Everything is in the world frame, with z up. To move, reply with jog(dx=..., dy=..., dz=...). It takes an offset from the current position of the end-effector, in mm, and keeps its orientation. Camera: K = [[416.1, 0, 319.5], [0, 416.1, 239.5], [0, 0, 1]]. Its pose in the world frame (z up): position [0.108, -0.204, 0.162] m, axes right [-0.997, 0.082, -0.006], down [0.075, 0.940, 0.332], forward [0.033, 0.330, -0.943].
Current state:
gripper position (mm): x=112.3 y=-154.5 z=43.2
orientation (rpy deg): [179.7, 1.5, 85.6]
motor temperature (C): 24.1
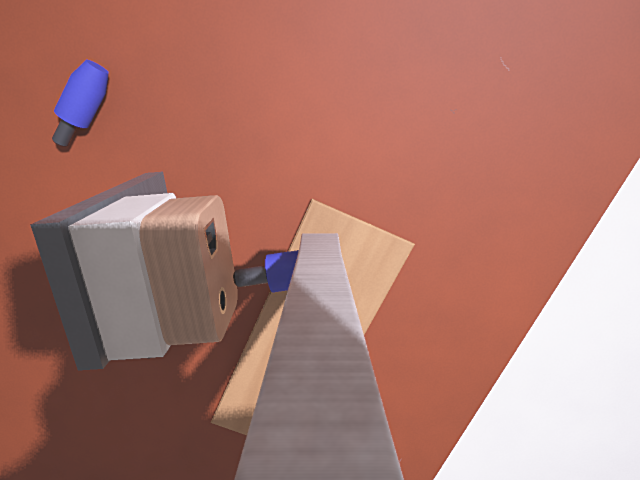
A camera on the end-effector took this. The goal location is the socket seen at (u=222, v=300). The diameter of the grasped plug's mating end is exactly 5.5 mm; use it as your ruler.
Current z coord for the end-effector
43.2 mm

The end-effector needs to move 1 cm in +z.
jog(dx=0.0, dy=0.0, dz=10.0)
